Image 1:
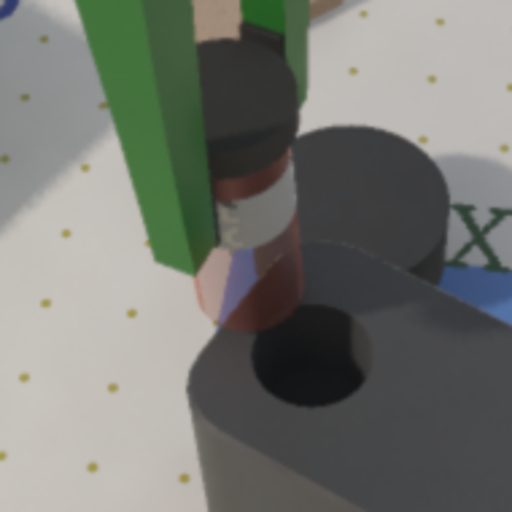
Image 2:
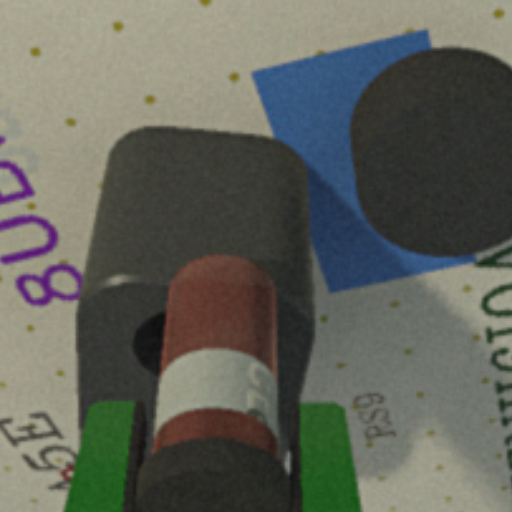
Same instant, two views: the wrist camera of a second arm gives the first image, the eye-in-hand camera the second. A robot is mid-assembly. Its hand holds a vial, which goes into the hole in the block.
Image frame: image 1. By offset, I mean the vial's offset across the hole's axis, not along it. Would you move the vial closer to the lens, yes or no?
Yes
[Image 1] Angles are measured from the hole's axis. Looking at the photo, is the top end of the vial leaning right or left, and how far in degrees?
Left, 2°
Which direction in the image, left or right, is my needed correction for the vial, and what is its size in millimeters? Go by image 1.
Right, 8.8 mm
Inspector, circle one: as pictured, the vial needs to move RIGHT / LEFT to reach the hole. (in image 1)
Right
